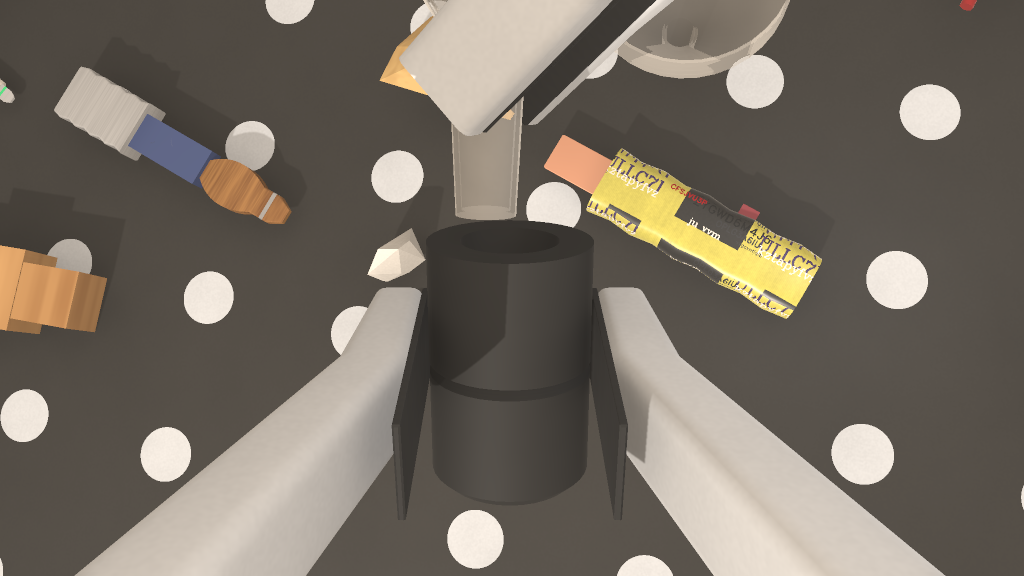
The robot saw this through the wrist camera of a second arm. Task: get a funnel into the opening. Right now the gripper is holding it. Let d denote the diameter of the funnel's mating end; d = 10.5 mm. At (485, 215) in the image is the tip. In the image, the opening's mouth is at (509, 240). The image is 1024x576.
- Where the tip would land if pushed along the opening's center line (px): (486, 237)
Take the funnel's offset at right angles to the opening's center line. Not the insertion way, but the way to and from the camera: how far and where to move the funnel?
1 mm closer to the camera
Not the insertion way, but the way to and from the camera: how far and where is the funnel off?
1 mm too far from the camera
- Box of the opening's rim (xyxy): [459, 227, 559, 253]
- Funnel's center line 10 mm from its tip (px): (486, 142)
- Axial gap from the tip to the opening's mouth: 3 mm
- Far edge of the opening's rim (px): (509, 227)
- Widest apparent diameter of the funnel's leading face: 60 px
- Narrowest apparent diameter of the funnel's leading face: 10 px
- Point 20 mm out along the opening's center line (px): (509, 92)
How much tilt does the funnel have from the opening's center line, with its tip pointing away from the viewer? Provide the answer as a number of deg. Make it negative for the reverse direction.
-4.1
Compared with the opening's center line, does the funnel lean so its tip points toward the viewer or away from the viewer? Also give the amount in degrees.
4.1 degrees toward
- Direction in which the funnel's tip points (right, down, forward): [-0.01, 0.97, 0.25]
